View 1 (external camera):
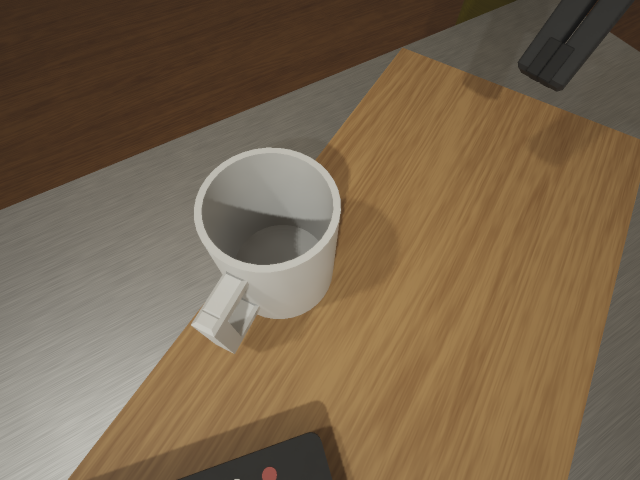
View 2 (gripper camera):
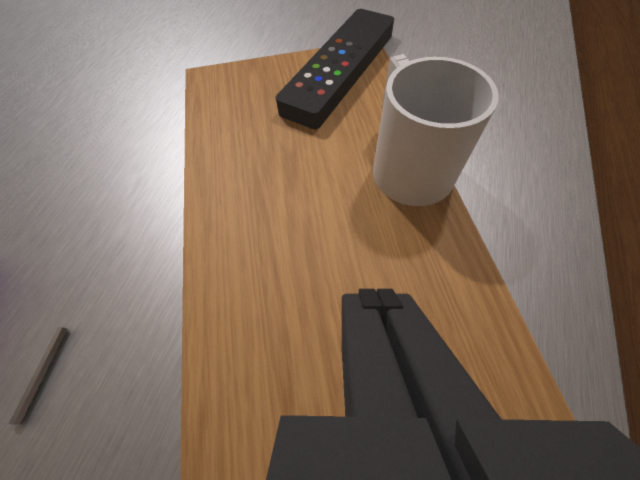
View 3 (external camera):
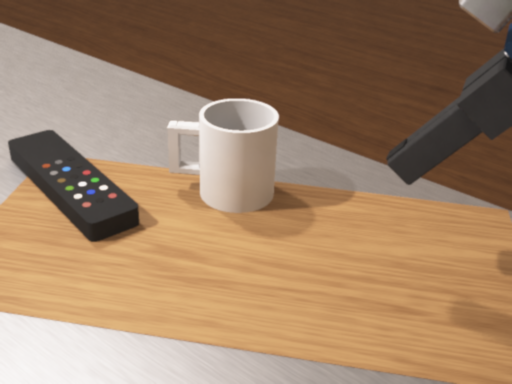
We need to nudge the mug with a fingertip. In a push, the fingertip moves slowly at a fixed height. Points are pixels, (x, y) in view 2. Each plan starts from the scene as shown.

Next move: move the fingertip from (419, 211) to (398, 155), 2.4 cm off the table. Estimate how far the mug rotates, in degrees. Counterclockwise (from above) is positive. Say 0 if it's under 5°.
-17

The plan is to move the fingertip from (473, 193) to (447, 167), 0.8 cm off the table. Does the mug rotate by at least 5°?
Yes

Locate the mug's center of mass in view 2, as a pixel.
(419, 137)

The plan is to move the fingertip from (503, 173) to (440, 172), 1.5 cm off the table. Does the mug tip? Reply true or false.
false

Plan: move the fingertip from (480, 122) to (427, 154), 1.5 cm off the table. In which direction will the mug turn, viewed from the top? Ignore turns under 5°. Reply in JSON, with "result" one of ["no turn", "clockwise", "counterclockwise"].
{"result": "clockwise"}

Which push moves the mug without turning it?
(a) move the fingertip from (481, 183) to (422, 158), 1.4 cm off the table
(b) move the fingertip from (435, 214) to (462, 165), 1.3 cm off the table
(a)
